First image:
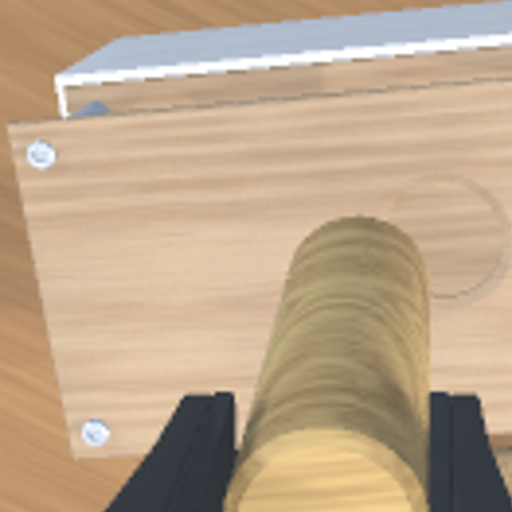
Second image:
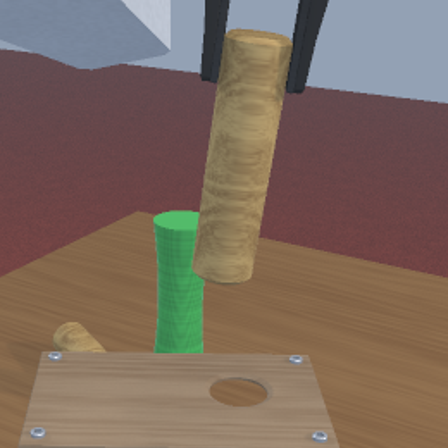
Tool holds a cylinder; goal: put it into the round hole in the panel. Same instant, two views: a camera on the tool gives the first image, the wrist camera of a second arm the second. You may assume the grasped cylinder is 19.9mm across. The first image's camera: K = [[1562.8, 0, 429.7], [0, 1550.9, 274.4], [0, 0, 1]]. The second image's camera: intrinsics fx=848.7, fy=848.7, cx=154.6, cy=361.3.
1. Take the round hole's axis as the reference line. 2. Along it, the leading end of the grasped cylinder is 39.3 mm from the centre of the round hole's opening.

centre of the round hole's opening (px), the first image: (442, 242)
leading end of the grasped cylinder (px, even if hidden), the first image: (359, 280)
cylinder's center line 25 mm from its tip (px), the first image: (350, 343)
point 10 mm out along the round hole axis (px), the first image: (436, 260)
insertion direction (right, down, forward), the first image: [0.09, -0.32, 0.94]
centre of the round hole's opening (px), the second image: (238, 389)
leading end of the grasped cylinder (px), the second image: (220, 274)
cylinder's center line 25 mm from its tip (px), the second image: (232, 201)
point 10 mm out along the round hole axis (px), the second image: (240, 363)
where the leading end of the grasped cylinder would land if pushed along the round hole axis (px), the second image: (215, 378)
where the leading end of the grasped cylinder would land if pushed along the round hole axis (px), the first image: (391, 204)
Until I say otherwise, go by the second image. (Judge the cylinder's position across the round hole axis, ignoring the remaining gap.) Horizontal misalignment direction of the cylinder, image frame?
left
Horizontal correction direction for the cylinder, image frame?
right
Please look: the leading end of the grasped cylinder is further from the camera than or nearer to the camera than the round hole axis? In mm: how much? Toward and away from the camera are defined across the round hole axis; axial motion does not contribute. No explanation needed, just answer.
6 mm further
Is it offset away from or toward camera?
Away
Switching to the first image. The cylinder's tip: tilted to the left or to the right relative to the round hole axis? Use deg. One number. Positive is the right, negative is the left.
-5
